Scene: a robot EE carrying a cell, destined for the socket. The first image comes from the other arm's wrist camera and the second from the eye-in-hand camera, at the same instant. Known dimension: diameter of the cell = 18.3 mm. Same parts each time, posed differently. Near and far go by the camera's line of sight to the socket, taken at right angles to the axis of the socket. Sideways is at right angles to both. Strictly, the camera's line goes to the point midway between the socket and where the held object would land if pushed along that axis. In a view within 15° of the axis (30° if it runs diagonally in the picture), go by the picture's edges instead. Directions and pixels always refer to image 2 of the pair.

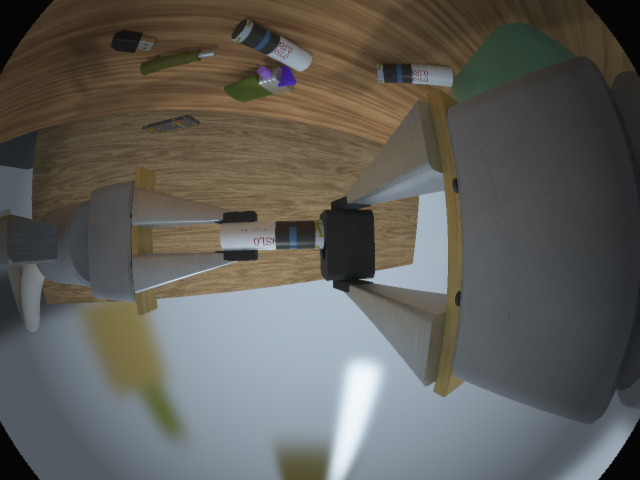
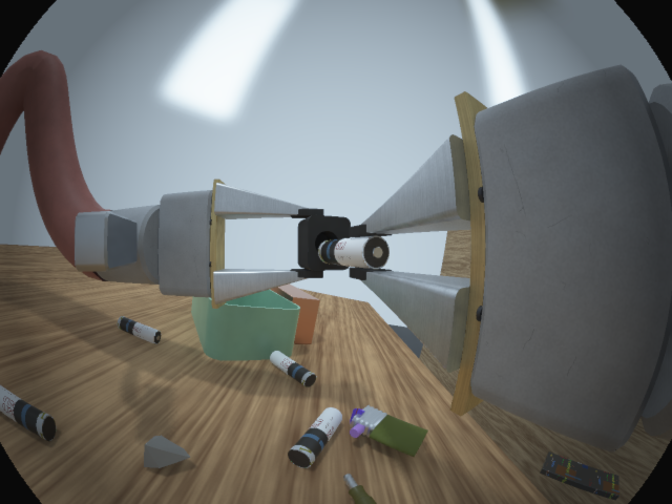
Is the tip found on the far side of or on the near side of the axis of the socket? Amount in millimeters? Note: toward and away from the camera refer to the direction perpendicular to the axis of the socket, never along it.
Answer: far side, 1.3 mm
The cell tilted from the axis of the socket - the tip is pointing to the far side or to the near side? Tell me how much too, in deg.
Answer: 0 degrees
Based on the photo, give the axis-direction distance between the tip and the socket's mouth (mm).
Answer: 0.2 mm

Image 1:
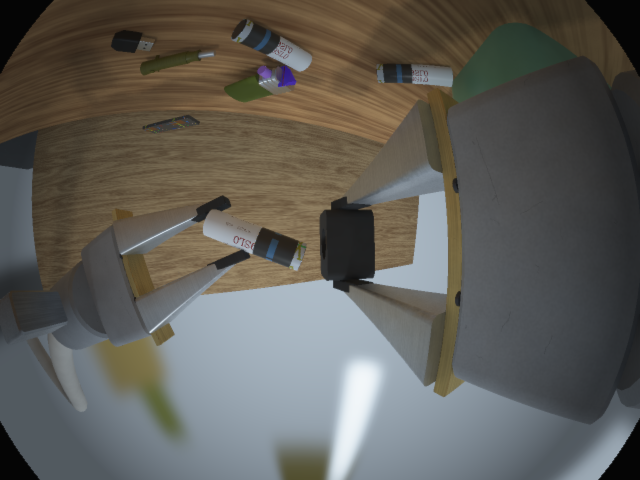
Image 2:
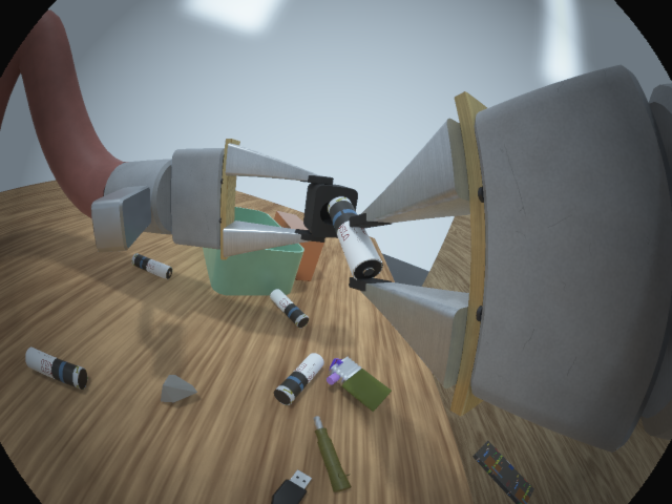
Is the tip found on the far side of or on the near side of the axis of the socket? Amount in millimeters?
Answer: near side, 3.3 mm
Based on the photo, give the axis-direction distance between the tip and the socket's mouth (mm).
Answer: 14.0 mm

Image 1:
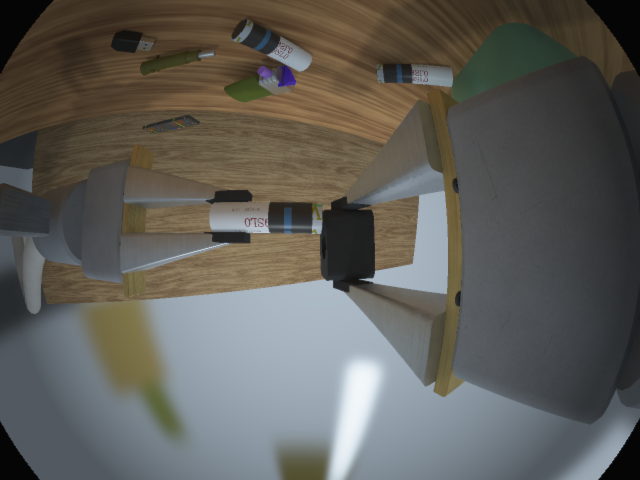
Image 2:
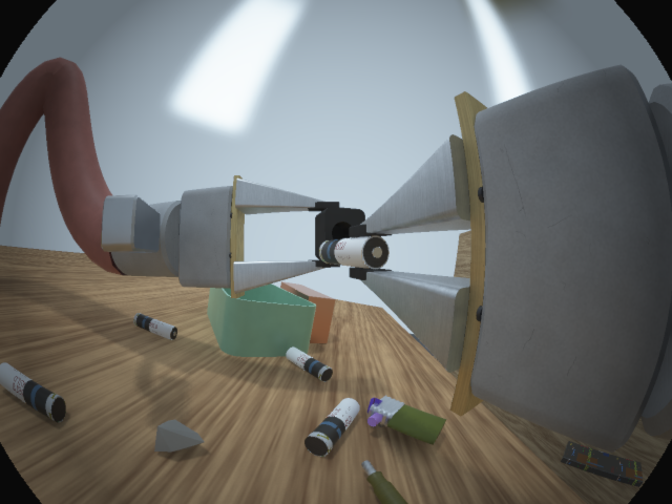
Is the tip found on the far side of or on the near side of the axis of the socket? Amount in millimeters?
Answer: near side, 15.9 mm
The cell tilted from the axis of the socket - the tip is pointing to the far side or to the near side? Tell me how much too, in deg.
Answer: near side, 2 degrees
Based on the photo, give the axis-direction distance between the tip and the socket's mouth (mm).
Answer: 2.5 mm

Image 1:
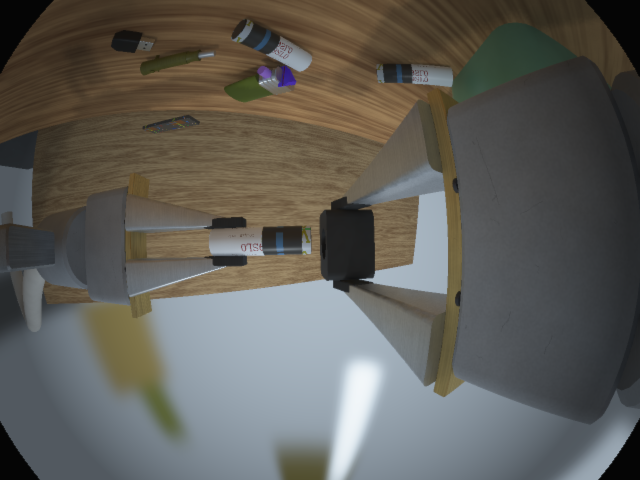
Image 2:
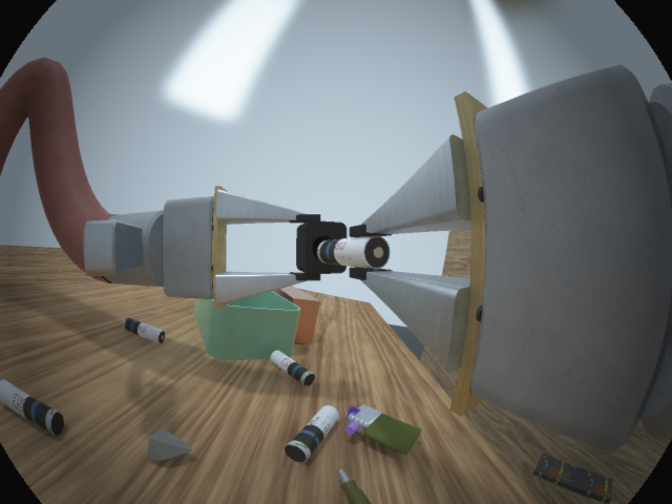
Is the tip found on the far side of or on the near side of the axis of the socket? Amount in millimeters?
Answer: far side, 0.2 mm
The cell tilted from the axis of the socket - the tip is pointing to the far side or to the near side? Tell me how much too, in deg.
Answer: near side, 2 degrees
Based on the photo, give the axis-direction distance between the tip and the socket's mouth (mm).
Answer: 8.1 mm

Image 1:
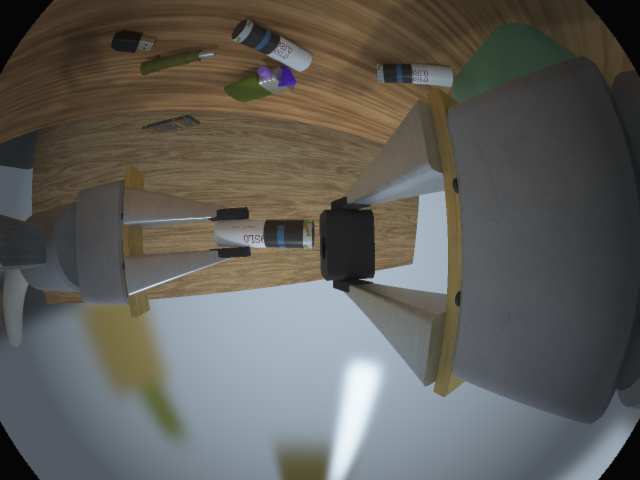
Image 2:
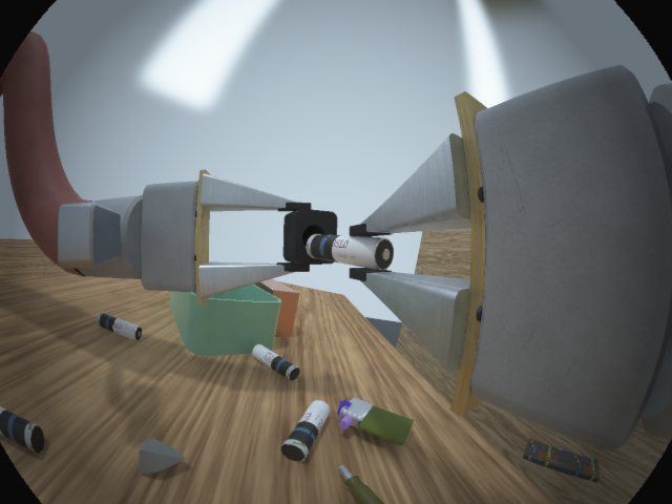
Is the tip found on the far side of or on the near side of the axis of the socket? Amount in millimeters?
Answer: near side, 1.6 mm
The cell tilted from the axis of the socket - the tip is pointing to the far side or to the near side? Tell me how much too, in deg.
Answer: near side, 9 degrees
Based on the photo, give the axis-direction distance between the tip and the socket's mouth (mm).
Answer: 6.5 mm

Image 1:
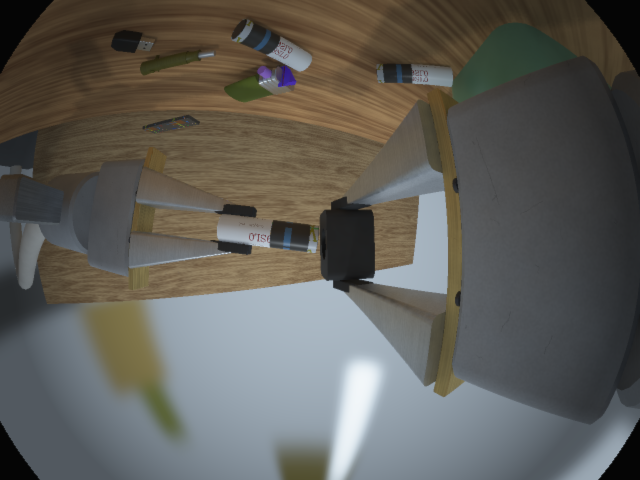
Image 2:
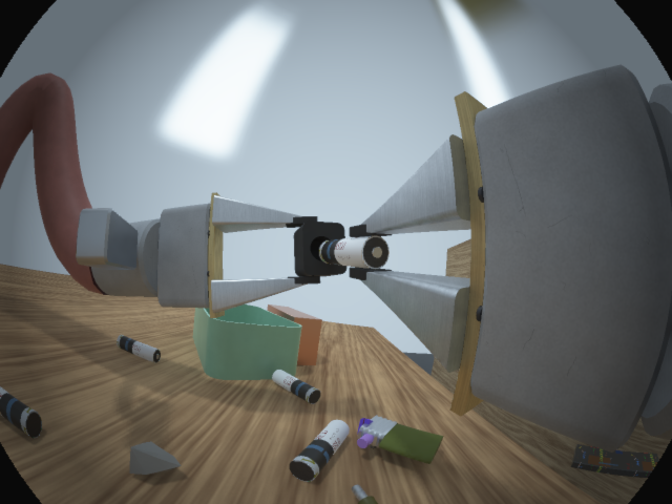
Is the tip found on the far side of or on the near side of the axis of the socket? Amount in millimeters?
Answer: far side, 3.1 mm
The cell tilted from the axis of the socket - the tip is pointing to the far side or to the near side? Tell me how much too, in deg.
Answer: far side, 3 degrees
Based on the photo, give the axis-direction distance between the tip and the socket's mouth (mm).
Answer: 3.7 mm
